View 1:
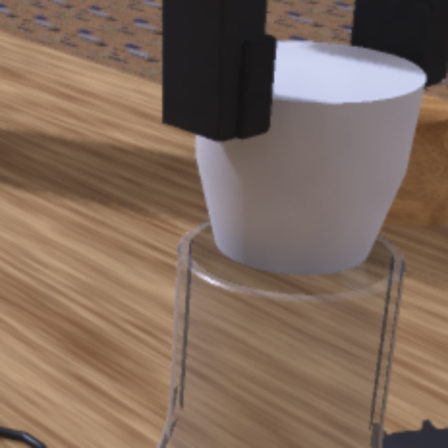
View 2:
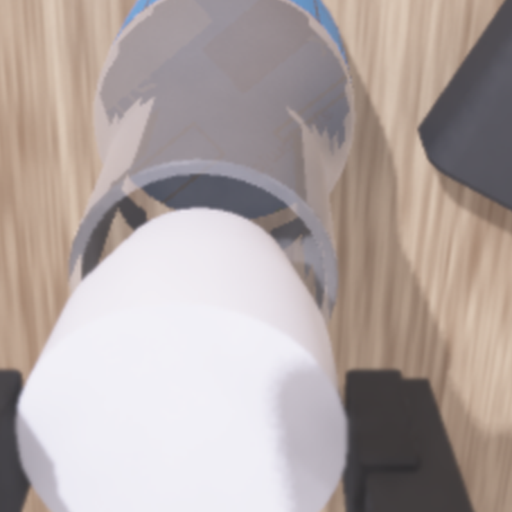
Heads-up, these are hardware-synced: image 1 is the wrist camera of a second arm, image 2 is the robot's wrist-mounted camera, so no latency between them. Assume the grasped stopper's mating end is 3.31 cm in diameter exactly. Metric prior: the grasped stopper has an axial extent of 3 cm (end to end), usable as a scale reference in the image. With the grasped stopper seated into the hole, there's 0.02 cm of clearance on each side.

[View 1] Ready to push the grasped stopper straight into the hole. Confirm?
Yes. It's lined up and straight, so push it straight in.
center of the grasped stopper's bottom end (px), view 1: (291, 243)
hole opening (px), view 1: (290, 252)
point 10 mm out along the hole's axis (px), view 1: (295, 196)
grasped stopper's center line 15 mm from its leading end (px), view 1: (299, 158)
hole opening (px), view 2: (203, 283)
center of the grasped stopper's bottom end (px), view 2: (202, 290)
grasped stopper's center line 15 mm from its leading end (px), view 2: (193, 358)
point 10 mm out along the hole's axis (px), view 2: (197, 326)
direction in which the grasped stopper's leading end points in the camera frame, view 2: [0.00, -0.39, 0.92]
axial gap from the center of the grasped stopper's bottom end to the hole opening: 1.5 mm
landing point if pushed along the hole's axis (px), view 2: (203, 284)
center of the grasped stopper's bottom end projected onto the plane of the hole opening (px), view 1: (290, 252)
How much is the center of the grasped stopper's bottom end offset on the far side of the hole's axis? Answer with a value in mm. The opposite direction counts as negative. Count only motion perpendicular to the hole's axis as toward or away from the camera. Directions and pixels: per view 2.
0.1
